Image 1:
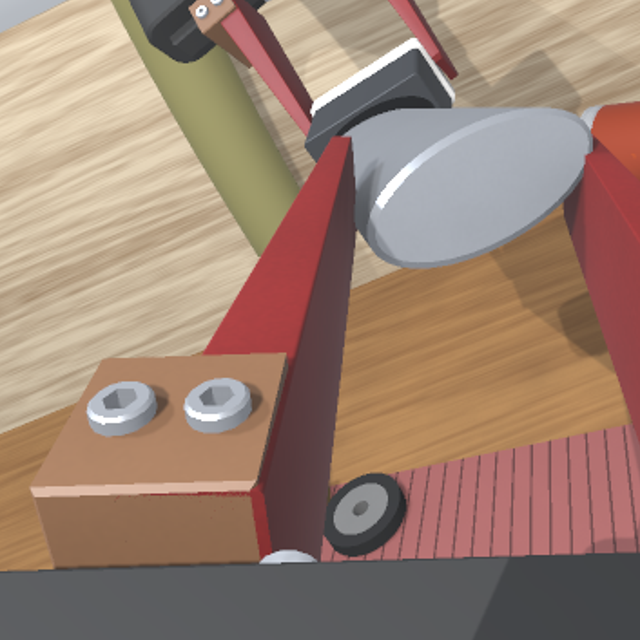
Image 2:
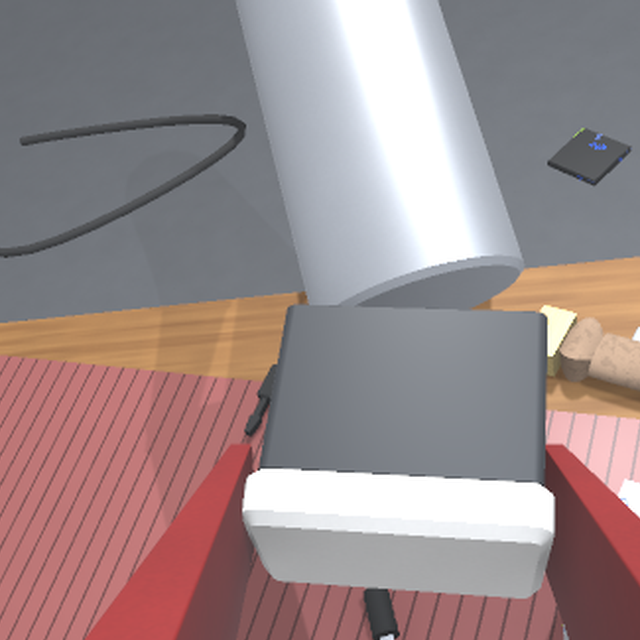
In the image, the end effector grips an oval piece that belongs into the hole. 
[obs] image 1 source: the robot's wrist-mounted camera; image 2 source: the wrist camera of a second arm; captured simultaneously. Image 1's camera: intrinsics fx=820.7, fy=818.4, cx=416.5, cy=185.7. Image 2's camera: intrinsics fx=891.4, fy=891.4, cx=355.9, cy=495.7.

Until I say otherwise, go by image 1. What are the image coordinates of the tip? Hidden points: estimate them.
[379, 149]

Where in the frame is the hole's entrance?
[379, 138]

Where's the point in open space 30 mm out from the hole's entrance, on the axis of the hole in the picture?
[376, 175]

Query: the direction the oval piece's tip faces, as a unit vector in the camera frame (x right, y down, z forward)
[-0.18, -0.09, 0.98]

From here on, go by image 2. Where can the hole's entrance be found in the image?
[417, 348]

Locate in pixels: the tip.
[419, 304]

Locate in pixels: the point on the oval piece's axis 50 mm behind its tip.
[359, 90]

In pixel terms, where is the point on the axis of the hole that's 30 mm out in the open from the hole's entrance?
[429, 222]

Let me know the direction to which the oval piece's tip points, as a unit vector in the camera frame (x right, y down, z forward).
[0.22, 0.93, -0.30]

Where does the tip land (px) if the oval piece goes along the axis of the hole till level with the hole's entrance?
[415, 348]

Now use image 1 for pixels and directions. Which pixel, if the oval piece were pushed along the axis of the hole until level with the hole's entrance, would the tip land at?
[380, 137]

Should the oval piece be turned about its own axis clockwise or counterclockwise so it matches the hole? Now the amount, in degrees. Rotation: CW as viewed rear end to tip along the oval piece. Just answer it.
Counterclockwise, 7.8°

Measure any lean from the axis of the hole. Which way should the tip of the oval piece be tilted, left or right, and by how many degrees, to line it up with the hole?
Right, 7.7 degrees

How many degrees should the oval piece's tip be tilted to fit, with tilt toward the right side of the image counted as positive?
7.7°

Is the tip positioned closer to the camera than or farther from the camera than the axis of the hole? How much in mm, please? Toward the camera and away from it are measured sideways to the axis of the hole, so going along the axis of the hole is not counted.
Closer, 0.2 mm

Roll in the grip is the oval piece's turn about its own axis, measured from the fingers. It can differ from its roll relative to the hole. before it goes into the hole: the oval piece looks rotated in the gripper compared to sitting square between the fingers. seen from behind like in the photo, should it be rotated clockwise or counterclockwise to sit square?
clockwise

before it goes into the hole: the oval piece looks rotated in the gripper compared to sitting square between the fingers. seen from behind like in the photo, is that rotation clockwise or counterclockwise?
counterclockwise

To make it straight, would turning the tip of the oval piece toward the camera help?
Yes

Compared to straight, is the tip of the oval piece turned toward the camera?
No
